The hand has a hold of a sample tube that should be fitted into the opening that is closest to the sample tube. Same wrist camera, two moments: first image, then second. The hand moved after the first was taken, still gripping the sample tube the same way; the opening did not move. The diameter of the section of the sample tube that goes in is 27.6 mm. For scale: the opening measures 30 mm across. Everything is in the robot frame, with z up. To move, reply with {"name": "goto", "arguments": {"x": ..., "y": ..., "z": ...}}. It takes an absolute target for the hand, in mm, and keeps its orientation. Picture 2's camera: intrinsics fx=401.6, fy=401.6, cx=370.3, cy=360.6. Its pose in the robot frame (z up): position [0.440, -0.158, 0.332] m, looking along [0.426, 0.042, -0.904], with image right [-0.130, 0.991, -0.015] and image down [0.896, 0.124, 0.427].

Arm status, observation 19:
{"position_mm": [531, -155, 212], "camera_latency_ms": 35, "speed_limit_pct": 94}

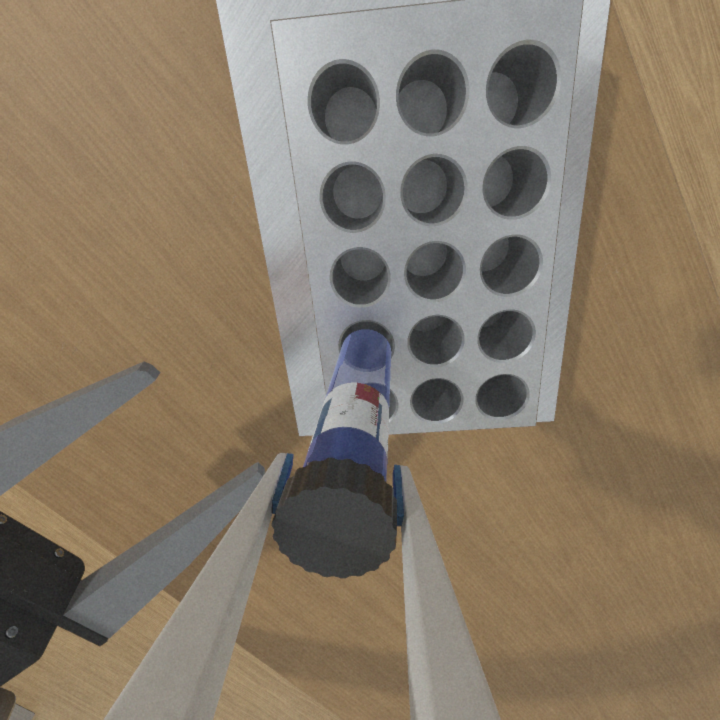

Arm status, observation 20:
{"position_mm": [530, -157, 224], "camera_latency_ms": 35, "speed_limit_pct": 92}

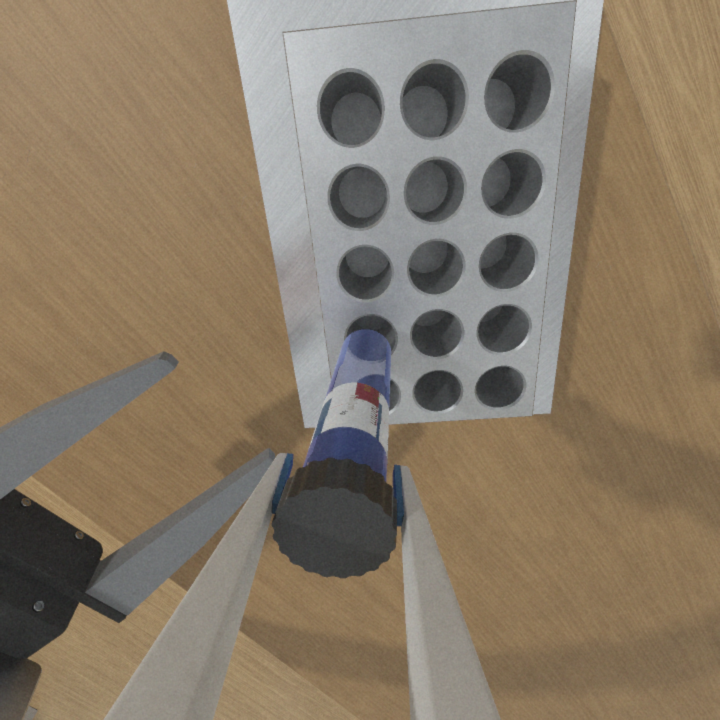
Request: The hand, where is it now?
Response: [530, -157, 224]

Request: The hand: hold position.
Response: {"name": "goto", "arguments": {"x": 530, "y": -157, "z": 224}}

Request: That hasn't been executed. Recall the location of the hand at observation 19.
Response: [531, -155, 212]
